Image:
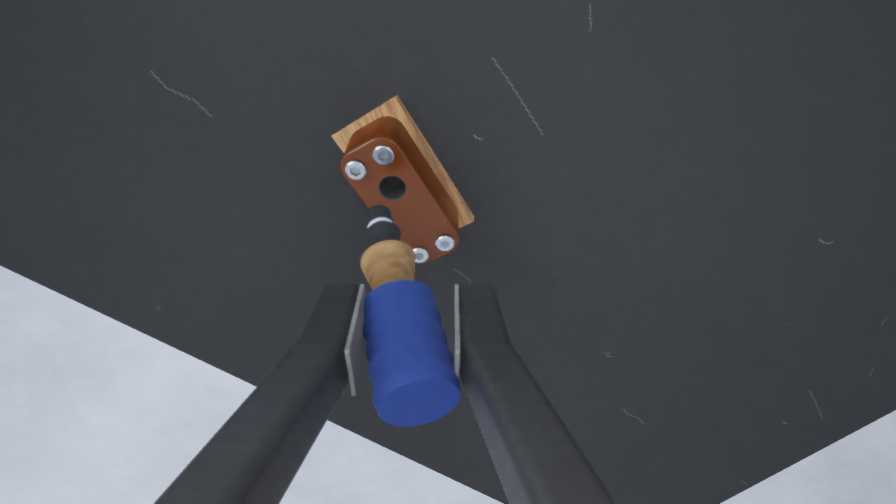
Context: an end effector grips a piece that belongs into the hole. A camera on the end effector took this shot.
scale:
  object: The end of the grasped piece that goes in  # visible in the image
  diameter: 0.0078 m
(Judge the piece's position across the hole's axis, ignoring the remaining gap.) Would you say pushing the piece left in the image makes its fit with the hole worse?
Yes
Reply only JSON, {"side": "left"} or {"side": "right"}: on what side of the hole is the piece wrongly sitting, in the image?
{"side": "left"}
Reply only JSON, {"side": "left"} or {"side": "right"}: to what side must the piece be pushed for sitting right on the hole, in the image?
{"side": "right"}
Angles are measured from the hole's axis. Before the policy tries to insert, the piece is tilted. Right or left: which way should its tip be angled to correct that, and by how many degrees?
Right, 15 degrees
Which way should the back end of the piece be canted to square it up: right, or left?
It should be canted left.
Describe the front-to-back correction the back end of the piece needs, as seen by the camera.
Leaning toward the camera
